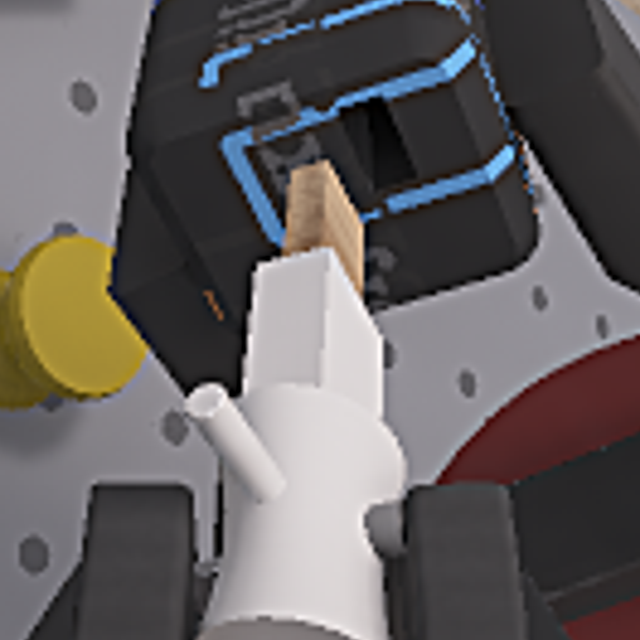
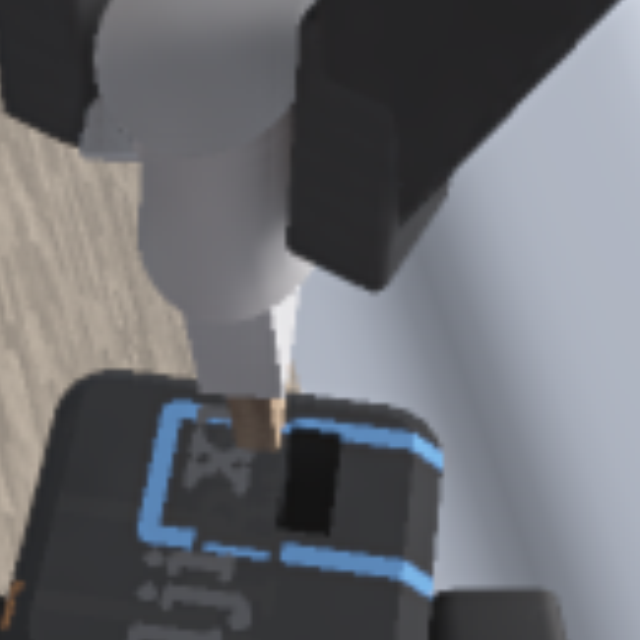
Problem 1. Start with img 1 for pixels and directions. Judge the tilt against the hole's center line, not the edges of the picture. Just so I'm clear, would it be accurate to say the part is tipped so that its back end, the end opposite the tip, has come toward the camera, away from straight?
No
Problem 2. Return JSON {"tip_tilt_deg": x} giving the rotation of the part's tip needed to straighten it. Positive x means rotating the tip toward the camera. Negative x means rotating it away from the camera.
{"tip_tilt_deg": -6}
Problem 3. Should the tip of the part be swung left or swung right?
It should be swung left.
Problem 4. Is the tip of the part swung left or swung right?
It's swung right.
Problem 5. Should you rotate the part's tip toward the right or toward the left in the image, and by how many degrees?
Toward the left, 3°
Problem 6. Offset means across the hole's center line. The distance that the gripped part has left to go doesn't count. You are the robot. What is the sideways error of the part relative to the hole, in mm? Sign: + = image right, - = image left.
-3.6 mm
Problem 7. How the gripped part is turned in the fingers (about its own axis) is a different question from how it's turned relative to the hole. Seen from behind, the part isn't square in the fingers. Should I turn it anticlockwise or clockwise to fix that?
clockwise
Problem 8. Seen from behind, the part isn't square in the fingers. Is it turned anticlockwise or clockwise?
anticlockwise
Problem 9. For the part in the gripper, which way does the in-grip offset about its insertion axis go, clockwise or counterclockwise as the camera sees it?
counterclockwise
